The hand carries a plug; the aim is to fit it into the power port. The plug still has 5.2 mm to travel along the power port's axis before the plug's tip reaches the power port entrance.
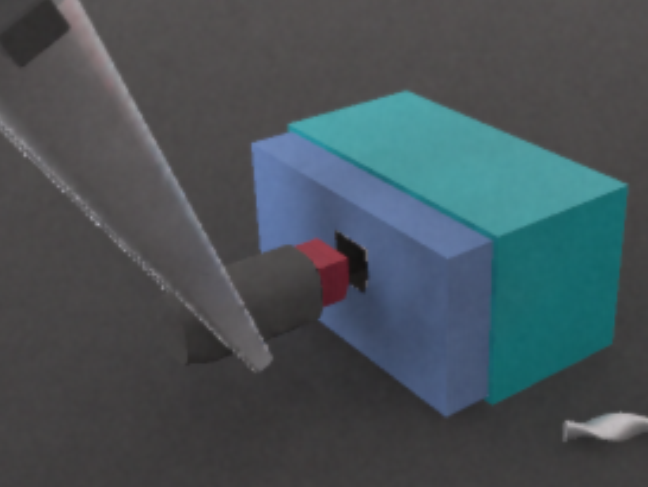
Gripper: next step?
It's lined up and straight, so slide it straight in.
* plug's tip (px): (334, 269)
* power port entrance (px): (352, 263)
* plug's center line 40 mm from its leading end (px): (184, 326)
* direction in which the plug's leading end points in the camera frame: [0.80, -0.29, 0.52]
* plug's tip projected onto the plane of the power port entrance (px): (352, 263)
